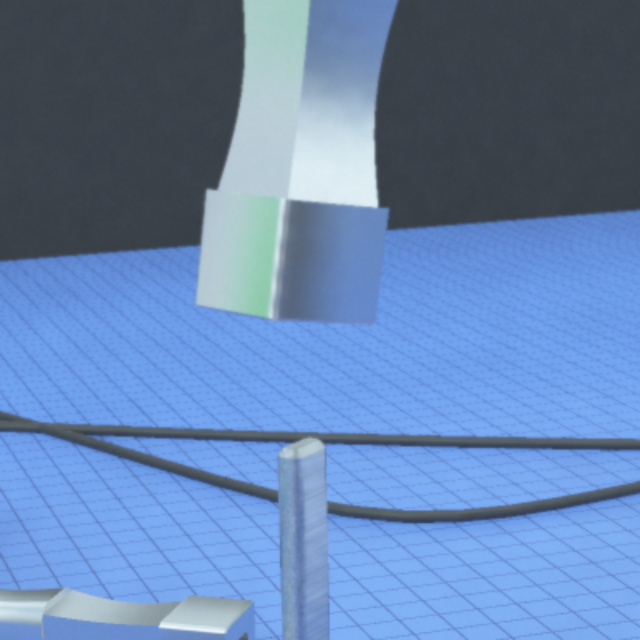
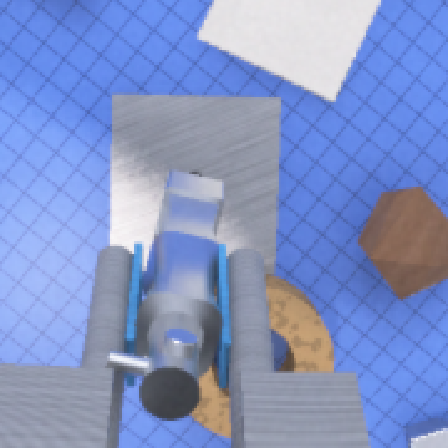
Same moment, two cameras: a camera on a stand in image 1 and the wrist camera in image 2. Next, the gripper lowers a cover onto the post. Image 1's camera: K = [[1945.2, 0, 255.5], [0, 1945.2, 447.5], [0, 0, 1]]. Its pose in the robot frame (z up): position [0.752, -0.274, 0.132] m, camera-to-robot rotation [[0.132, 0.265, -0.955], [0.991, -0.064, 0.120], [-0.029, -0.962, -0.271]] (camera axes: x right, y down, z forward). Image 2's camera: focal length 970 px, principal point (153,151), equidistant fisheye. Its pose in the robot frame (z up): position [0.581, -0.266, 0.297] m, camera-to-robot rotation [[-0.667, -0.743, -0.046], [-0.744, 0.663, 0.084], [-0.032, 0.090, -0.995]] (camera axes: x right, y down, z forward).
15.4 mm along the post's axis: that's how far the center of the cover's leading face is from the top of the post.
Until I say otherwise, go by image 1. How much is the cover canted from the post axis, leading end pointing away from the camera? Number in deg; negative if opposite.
-8

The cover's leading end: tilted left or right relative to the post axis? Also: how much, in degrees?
8° left

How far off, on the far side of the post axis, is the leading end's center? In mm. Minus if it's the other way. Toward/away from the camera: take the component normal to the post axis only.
-5.8

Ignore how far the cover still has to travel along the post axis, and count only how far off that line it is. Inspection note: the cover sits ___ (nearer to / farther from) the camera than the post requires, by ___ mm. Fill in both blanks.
Nearer to, 5.8 mm

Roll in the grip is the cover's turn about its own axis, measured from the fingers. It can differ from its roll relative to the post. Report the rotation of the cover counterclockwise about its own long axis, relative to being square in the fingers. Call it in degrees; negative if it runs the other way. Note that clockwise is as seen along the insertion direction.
-12

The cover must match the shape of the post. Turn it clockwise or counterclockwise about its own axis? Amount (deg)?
12° counterclockwise

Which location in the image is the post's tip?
(301,443)

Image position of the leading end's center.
(285,315)

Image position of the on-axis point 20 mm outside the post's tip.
(297,261)

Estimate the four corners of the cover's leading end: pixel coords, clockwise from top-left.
(191,306), (298,310), (379,325), (271,321)

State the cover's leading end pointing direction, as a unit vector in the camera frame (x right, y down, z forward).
[-0.10, 0.98, 0.14]

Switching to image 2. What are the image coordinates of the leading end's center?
(189,208)

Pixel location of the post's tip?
(197,222)

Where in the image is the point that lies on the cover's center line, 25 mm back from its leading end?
(184,251)

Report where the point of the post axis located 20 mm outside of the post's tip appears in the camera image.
(198,237)

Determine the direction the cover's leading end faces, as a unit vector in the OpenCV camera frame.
[0.07, -0.27, 0.96]

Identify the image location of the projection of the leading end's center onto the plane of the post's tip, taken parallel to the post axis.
(188,198)

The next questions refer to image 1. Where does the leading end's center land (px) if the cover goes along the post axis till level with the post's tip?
(289,458)

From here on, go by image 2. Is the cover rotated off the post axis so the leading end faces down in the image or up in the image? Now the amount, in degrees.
11° up
